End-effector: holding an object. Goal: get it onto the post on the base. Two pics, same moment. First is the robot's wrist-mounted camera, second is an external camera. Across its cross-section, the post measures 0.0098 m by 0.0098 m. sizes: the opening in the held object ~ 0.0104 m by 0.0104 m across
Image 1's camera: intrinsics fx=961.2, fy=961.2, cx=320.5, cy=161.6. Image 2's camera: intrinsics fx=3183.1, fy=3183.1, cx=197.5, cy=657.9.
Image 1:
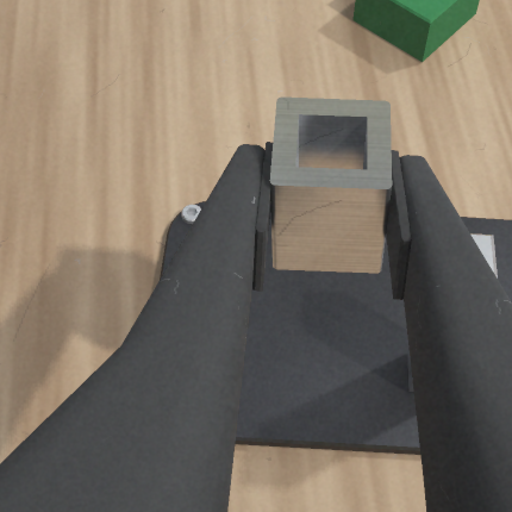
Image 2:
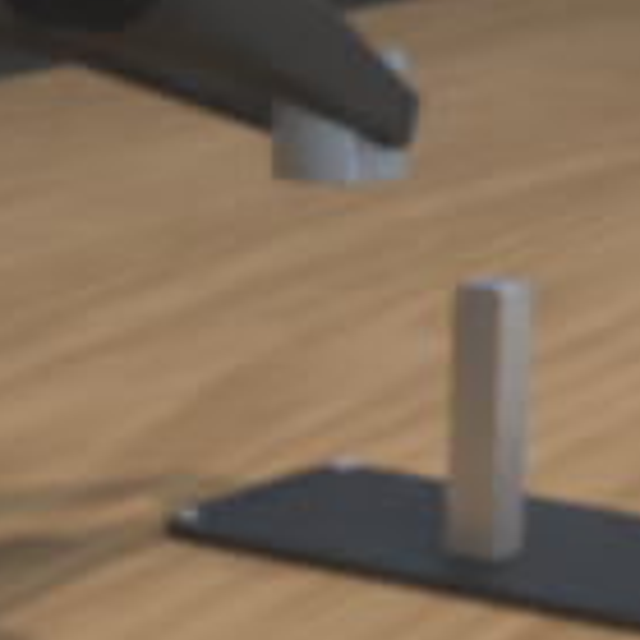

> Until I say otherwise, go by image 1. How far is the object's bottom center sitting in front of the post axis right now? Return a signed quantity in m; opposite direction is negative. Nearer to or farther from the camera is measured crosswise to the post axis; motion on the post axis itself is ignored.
0.0135

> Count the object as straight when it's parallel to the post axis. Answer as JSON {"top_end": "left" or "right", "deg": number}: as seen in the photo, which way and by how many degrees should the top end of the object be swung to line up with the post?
{"top_end": "right", "deg": 3}

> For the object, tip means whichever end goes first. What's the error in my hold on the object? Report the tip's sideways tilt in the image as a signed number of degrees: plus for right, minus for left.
3°
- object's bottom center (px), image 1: (328, 228)
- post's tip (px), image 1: (470, 252)
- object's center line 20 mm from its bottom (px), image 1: (331, 148)
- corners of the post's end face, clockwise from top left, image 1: (446, 232), (490, 235), (494, 273), (449, 270)
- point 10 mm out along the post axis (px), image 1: (480, 221)
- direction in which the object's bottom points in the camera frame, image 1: [-0.02, 0.64, 0.76]
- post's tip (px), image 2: (492, 282)
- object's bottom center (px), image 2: (338, 179)
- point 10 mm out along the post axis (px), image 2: (494, 224)
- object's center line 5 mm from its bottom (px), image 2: (338, 150)
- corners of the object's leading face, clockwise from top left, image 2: (269, 181), (326, 172), (408, 176), (351, 186)
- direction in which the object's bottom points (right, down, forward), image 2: [0.02, 0.97, 0.25]
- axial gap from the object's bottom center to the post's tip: 0.0162 m
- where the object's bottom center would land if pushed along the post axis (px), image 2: (336, 270)
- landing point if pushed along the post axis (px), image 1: (321, 280)

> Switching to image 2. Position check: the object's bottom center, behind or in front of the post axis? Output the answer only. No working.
behind
